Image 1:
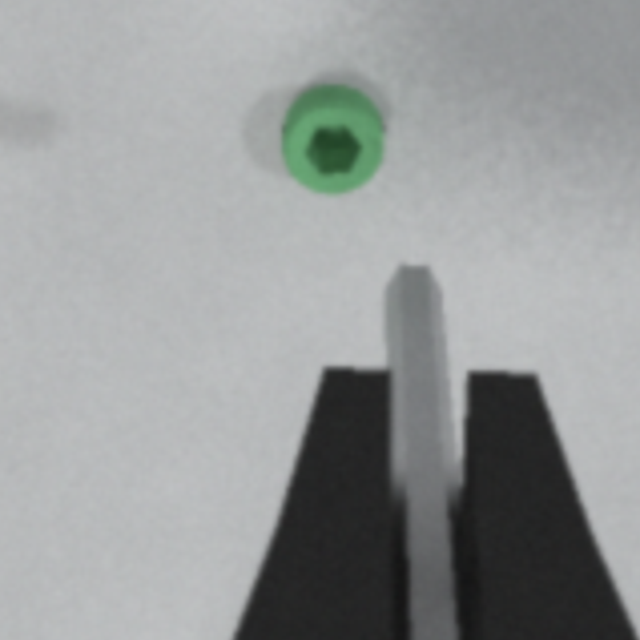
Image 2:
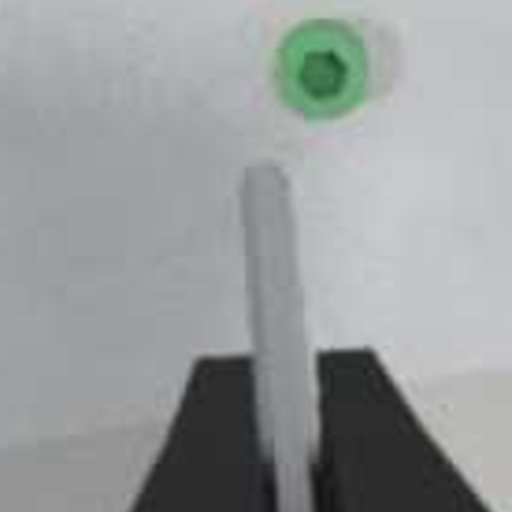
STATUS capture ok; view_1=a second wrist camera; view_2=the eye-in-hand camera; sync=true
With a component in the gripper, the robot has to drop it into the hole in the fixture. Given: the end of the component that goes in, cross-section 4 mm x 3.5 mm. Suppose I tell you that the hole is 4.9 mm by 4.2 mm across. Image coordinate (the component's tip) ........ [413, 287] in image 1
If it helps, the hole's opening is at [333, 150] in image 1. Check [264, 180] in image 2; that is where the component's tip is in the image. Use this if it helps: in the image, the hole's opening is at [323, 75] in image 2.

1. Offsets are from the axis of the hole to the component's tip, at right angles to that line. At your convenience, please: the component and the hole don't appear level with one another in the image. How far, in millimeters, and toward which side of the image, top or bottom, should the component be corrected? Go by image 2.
Toward the top, 1.5 mm
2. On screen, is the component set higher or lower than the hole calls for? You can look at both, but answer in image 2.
lower
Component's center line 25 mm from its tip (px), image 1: [419, 411]
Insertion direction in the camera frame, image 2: [-0.07, -0.47, 0.88]
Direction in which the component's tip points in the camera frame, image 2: [-0.10, -0.63, 0.77]
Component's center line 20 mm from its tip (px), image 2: [276, 316]
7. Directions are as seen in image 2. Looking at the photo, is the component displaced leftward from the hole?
Yes
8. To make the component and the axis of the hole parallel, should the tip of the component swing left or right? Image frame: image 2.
Right
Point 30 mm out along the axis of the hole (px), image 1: [337, 334]
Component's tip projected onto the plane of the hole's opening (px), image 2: [264, 93]
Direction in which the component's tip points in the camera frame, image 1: [-0.03, -0.08, 1.00]
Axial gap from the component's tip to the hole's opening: 25.8 mm
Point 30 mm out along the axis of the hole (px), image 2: [332, 176]
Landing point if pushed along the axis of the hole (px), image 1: [399, 135]
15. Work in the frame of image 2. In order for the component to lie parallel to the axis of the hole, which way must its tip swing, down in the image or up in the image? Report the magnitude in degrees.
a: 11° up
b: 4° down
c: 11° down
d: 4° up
c
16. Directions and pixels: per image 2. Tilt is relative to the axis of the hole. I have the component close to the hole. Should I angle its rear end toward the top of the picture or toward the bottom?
Top
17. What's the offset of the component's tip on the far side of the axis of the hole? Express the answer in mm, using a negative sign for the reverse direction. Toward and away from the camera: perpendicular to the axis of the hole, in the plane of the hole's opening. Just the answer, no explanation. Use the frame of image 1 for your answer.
-0.9
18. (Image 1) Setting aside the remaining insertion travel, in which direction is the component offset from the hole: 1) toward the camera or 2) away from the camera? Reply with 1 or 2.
1
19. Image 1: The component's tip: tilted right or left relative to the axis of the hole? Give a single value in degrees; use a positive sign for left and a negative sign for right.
-1
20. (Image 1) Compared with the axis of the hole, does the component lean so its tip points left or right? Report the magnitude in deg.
1° right
